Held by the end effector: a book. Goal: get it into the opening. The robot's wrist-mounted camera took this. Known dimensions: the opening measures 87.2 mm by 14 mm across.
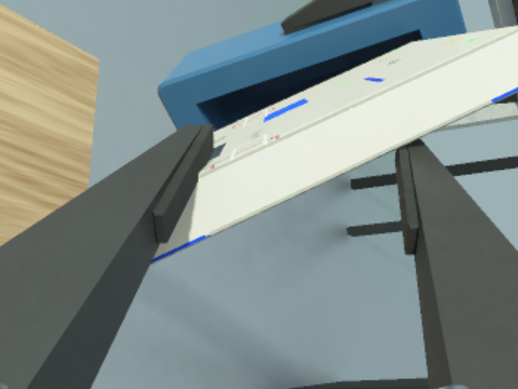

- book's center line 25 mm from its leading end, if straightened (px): x=297, y=141
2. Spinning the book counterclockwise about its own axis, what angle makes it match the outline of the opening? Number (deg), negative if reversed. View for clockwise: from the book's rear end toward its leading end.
-3.5
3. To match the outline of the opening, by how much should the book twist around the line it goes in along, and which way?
Clockwise, 3.5°.
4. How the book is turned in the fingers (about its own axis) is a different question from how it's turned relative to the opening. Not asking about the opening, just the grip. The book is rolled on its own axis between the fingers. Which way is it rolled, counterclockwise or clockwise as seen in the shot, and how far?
Counterclockwise, 27.9°
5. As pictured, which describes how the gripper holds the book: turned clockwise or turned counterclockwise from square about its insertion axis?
It's held turned counterclockwise from square.
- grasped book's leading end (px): x=304, y=110
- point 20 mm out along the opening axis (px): x=308, y=103
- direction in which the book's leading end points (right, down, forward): [-0.20, -0.18, 0.96]
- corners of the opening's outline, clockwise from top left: x=195, y=103, x=419, y=28, x=430, y=64, x=212, y=136
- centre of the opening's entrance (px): x=312, y=84
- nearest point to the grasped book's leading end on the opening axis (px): x=306, y=110
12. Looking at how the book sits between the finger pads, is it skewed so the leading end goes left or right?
left
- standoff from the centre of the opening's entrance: 26.7 mm
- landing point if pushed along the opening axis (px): x=310, y=83
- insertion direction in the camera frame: [-0.05, -0.46, 0.88]
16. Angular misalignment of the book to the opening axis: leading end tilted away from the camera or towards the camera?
away
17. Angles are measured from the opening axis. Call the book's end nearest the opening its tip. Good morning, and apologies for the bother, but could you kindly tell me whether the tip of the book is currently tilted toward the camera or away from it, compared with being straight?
Away
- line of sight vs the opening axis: 19.4 deg
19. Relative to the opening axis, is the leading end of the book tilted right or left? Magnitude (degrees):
4.1 deg left
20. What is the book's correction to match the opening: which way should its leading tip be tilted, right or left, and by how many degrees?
Right, 4.1 degrees
